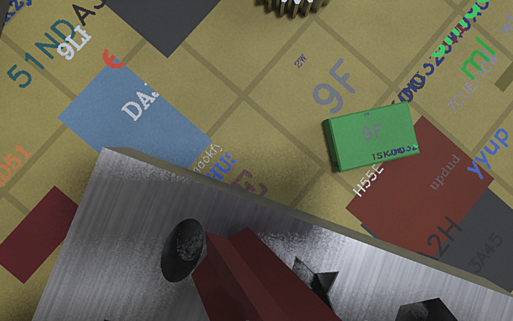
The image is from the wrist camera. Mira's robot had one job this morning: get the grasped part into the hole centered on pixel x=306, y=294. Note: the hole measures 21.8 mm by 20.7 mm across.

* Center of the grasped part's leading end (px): x=226, y=258
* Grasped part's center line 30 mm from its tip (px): x=261, y=310
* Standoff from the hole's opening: 12 mm

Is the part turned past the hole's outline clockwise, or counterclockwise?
counterclockwise

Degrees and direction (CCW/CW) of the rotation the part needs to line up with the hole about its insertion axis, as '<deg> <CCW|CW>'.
21 CW

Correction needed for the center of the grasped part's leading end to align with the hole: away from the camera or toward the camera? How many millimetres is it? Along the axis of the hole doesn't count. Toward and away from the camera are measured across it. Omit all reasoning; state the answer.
Away, 16 mm

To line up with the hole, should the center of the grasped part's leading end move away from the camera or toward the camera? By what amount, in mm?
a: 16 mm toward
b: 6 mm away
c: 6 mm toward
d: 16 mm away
d

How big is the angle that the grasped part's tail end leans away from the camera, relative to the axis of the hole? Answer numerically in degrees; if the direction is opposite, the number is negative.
8
